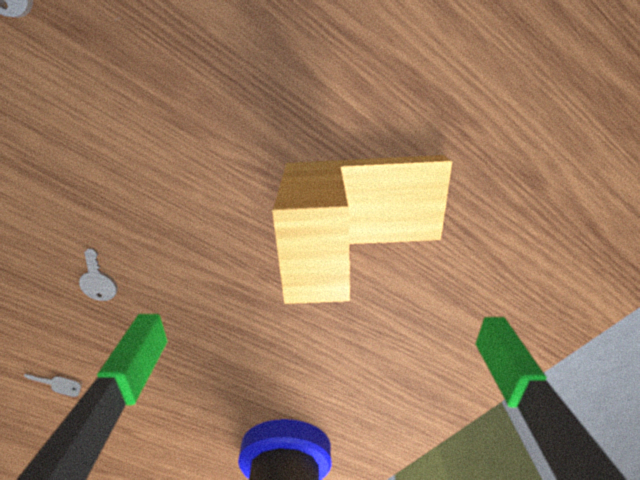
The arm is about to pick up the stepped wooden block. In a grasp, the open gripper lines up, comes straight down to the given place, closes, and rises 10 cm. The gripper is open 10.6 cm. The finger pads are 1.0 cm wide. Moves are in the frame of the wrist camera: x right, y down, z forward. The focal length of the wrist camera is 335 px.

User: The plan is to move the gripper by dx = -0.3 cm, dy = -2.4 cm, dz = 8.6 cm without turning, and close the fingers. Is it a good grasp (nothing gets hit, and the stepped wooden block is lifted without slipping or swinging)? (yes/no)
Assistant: yes
